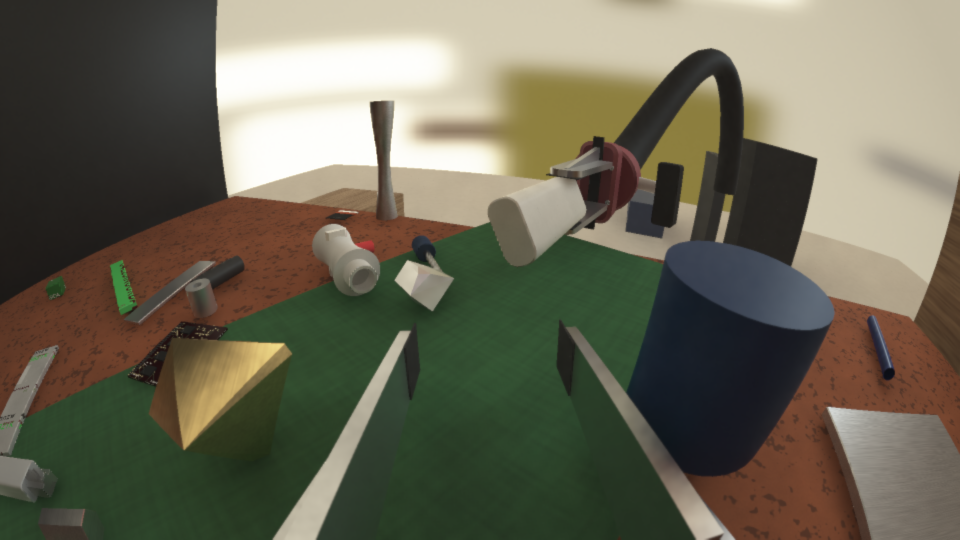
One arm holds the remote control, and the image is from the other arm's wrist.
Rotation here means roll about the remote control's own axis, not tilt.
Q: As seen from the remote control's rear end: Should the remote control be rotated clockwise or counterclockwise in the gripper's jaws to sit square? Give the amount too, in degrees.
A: counterclockwise, 27 degrees

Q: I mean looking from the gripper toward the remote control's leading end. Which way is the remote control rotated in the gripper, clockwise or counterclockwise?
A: clockwise

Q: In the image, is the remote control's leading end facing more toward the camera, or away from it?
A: toward
